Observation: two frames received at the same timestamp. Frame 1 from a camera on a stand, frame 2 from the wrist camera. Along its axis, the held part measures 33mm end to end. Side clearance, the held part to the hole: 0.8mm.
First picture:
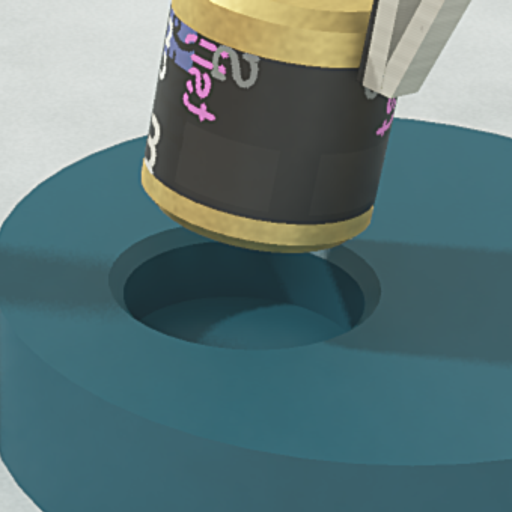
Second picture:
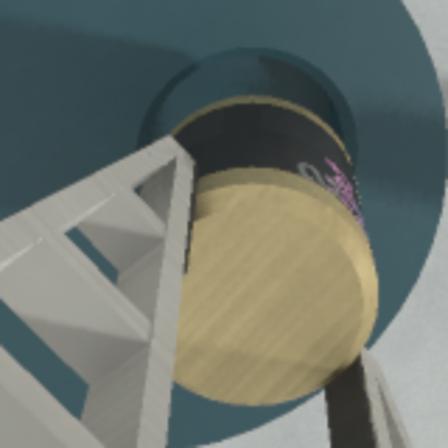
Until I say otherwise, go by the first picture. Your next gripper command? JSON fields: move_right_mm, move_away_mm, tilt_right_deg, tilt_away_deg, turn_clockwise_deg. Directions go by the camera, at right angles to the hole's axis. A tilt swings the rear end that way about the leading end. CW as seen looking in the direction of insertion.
{"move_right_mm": -0.7, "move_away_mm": -0.8, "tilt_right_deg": -7, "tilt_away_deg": -4, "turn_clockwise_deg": 0}
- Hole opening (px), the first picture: [244, 282]
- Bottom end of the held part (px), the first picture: [253, 209]
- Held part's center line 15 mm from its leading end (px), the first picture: [274, 103]
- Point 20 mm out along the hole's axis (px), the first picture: [252, 146]
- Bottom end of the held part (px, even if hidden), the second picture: [252, 185]
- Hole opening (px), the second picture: [248, 155]
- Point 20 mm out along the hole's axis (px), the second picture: [267, 207]
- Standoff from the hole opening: 11 mm
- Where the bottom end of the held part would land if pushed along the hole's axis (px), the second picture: [243, 159]
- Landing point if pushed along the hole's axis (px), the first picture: [249, 280]
